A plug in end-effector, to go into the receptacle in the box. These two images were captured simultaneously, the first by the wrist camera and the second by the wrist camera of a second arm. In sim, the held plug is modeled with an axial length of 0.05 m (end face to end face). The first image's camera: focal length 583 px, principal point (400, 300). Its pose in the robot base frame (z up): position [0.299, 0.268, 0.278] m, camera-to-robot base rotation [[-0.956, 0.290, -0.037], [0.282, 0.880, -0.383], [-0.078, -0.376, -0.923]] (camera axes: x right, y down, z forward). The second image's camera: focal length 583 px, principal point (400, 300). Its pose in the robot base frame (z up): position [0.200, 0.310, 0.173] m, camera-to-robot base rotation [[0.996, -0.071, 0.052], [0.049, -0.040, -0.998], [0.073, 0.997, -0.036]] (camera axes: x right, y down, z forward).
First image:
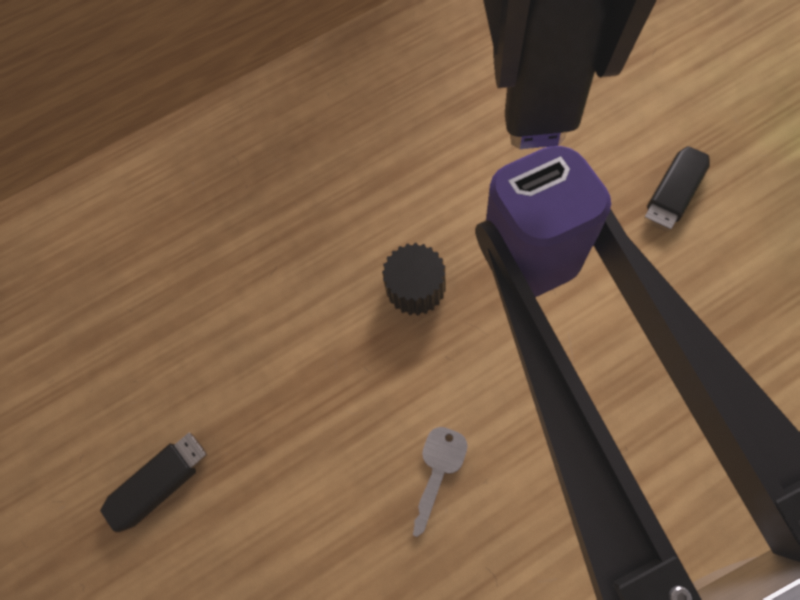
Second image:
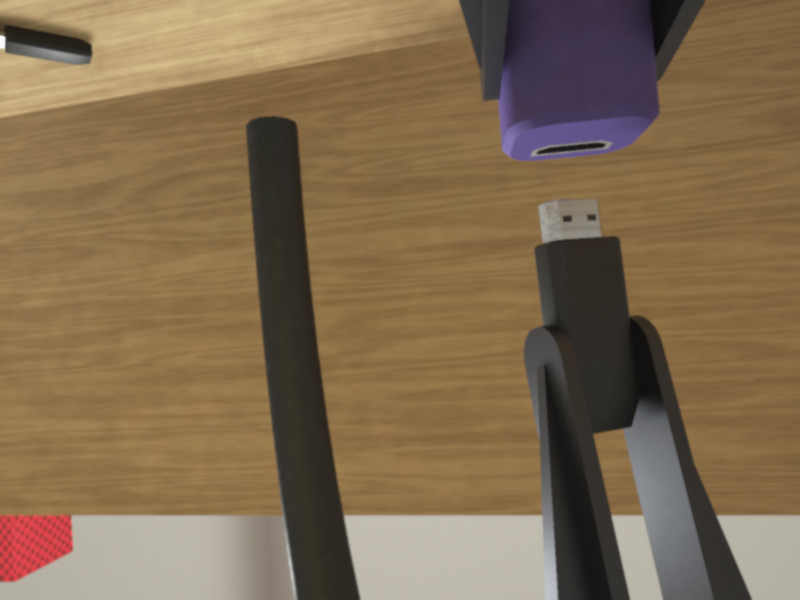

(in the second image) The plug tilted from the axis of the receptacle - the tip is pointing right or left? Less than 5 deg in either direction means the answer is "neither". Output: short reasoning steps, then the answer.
Tip at (571, 201)
50 mm back along its center line: (599, 427)
If it were straight, that would be at (590, 427)
The difference has a component of 8.9 px right
At about 4.82 px/mm, that's 8.9 / 4.82 = 1.8 mm
Its rear end leans asin(1.8 / 50) = 2° that way, so its tip points left
=> neither
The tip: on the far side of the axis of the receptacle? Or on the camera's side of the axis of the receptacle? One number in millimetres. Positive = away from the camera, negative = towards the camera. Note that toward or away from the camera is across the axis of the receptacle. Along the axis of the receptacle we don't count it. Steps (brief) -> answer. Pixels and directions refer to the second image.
The second image: tip at (571, 201), receptacle at (571, 147)
The first image: tip at (537, 141), receptacle at (541, 178)
Let g be the gap along the axis, d the offset away from the second image's camera, and s the offset to the right in the second image
s ≈ -1.0 mm
In the second image it looks 11.4 mm out along the axis: 0.97 g + 0.26 d = 11.4
In the first image it looks -3.3 mm across the axis (right is positive): -0.81 d - 0.59 s = -3.3
Solving: g = 10.5 mm, d = 4.8 mm
=> 4.8
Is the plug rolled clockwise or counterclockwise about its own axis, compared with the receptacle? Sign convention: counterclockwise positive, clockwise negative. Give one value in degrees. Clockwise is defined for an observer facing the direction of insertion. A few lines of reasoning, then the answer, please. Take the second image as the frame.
Across its tip, its midline runs from (543, 202) to (598, 200)
Matched to the receptacle, that would run from (539, 205) to (603, 197)
So it's rolled about 23° clockwise
=> -23
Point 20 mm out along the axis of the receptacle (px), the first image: (553, 131)
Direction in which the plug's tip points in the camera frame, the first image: [0.11, 0.35, 0.93]
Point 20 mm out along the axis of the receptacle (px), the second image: (579, 240)
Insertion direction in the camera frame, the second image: [-0.07, -1.00, 0.04]
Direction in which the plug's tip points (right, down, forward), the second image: [-0.11, -0.99, 0.05]
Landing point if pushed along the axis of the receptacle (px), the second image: (567, 154)
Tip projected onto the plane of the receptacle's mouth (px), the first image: (532, 164)
